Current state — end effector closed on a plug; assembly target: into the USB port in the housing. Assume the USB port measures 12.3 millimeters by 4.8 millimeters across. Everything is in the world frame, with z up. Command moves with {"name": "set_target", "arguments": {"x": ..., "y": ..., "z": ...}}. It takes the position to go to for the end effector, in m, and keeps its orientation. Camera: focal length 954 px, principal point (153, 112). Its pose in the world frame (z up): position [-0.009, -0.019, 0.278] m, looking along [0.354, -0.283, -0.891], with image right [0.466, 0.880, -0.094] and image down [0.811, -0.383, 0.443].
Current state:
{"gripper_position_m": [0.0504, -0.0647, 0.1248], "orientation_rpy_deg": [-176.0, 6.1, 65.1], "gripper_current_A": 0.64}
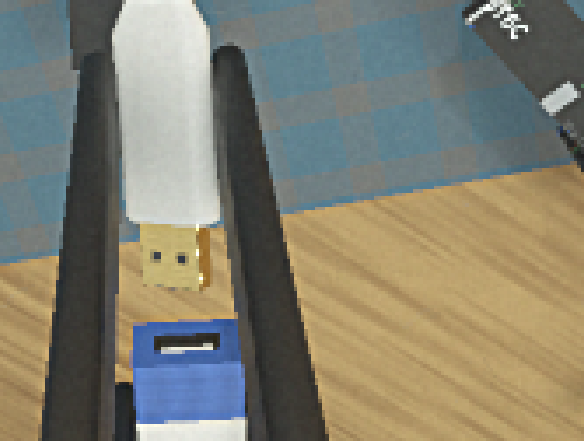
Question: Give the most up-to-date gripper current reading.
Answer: 0.64 A
